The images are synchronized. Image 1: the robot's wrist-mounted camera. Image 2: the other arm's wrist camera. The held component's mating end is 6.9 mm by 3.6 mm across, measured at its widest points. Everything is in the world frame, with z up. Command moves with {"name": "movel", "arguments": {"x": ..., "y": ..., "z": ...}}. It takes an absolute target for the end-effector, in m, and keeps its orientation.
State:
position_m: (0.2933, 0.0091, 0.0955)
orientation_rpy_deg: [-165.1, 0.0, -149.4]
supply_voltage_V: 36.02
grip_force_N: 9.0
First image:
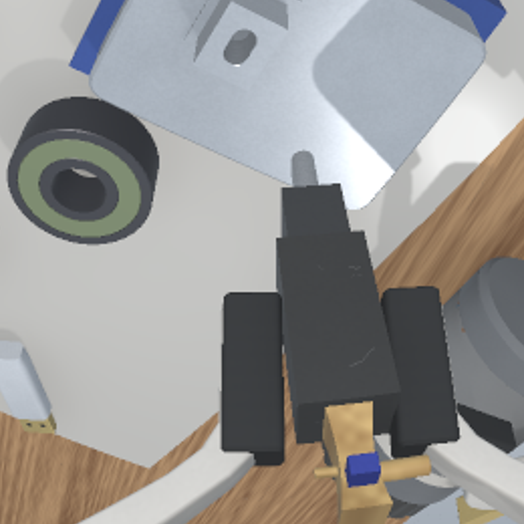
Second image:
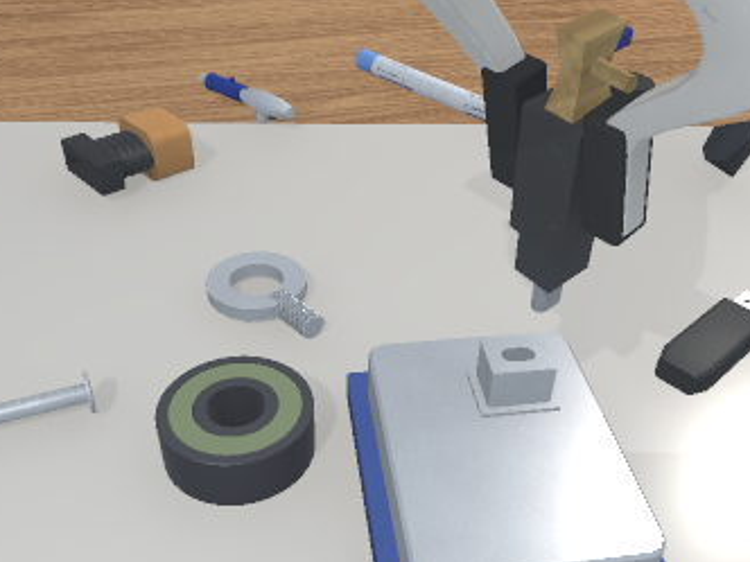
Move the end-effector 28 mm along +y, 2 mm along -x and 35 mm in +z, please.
{"name": "movel", "arguments": {"x": 0.2913, "y": 0.0371, "z": 0.1305}}
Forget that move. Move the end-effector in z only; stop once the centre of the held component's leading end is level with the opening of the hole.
{"name": "movel", "arguments": {"x": 0.2933, "y": 0.0091, "z": 0.0706}}
